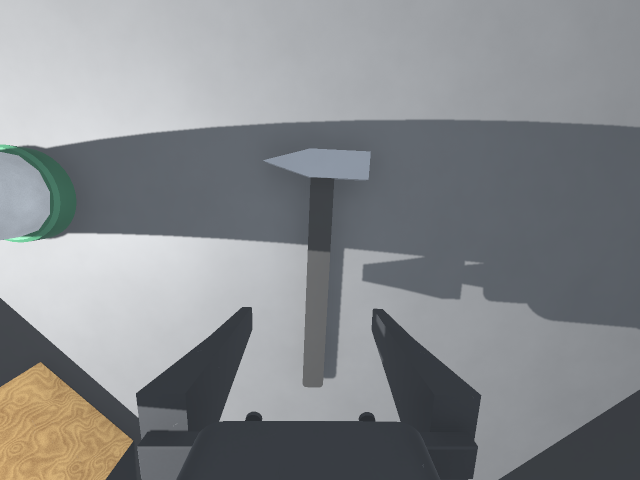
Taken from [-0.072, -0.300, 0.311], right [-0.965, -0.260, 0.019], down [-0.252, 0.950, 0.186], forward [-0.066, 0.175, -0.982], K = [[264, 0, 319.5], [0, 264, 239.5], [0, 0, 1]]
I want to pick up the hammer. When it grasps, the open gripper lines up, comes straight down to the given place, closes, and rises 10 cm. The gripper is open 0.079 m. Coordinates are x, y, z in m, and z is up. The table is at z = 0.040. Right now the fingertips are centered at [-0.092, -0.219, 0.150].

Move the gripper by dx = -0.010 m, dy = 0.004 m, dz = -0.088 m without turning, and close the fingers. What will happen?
The fingers miss it, and close on air.
